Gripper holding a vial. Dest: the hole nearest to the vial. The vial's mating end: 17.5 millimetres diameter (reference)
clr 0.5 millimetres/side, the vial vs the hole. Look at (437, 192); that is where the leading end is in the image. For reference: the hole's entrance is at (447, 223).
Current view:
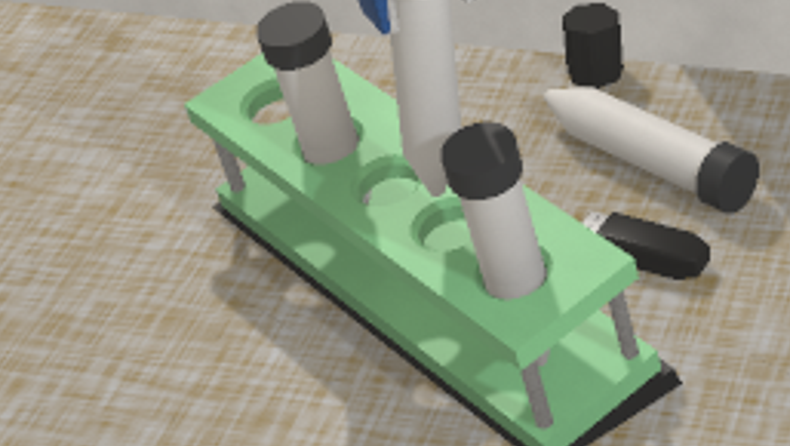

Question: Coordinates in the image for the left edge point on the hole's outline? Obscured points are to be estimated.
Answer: (417, 233)

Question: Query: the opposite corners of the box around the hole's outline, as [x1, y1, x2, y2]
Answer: [416, 201, 479, 246]

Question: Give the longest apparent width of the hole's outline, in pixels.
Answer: 64

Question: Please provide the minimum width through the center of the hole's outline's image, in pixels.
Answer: 42

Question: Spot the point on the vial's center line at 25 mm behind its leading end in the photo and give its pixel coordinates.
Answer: (430, 121)

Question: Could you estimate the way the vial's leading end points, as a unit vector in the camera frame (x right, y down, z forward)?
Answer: [0.05, 0.88, 0.48]

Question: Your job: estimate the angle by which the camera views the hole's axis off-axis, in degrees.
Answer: 49

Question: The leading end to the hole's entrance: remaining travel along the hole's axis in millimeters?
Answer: 10.5 mm

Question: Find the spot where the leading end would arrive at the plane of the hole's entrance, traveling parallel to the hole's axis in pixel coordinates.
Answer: (445, 218)

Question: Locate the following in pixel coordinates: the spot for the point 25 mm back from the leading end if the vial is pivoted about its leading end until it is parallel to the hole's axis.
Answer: (417, 127)
